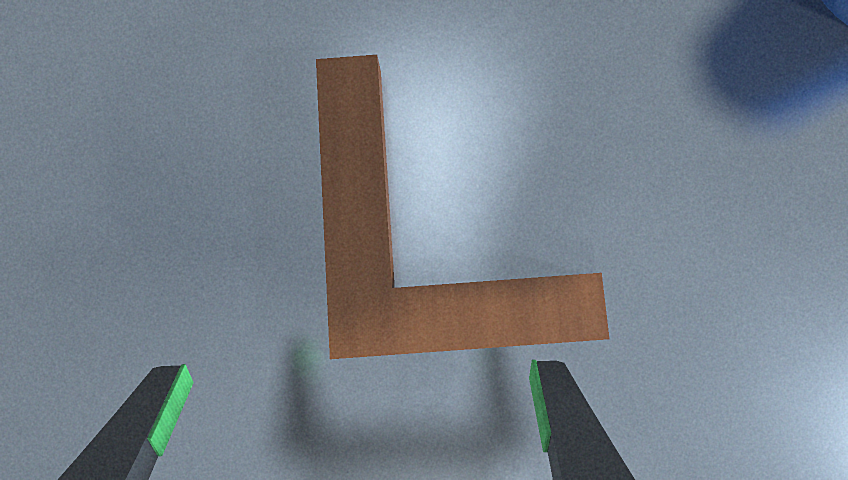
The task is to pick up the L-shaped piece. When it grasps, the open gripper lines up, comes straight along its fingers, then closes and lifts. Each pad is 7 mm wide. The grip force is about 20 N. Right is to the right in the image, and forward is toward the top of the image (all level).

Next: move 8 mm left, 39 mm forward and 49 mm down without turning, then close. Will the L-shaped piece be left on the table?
No

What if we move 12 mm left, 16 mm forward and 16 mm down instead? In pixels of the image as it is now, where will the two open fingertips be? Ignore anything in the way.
(176, 311) and (476, 307)

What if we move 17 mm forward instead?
(193, 305) and (528, 300)

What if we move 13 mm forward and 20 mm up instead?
(152, 325) and (544, 320)

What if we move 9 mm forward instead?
(192, 336) and (529, 331)

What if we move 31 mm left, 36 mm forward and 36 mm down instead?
(154, 251) and (414, 247)

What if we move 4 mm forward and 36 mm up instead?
(106, 372) and (563, 366)

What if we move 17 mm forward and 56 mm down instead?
(262, 307) and (501, 303)
